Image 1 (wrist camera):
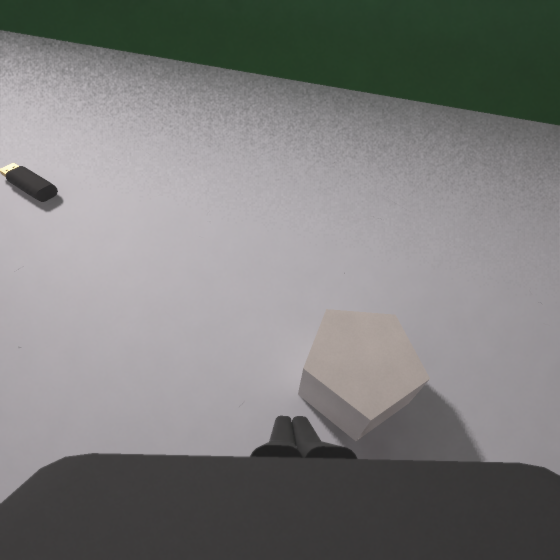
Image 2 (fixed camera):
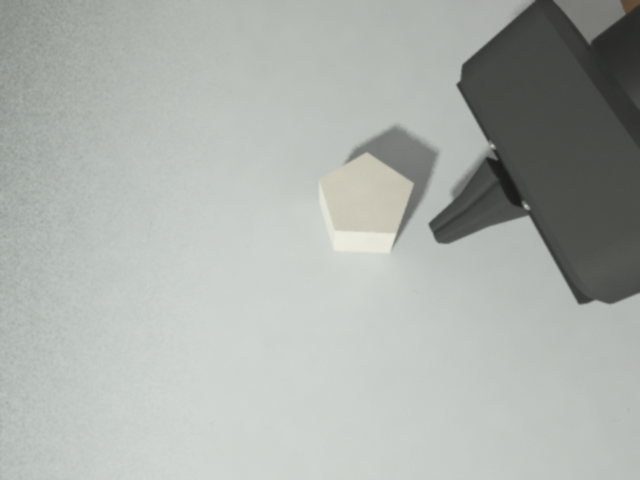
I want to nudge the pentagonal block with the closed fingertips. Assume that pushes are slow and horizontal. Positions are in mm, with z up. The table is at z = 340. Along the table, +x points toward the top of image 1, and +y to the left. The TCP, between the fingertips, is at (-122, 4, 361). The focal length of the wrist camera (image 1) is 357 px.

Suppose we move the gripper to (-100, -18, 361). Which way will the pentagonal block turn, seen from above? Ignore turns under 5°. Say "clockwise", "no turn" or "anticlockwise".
no turn

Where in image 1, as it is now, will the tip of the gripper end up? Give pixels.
(341, 381)

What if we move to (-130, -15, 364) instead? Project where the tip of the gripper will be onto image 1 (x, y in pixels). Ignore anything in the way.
(342, 452)

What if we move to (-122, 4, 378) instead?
(294, 418)
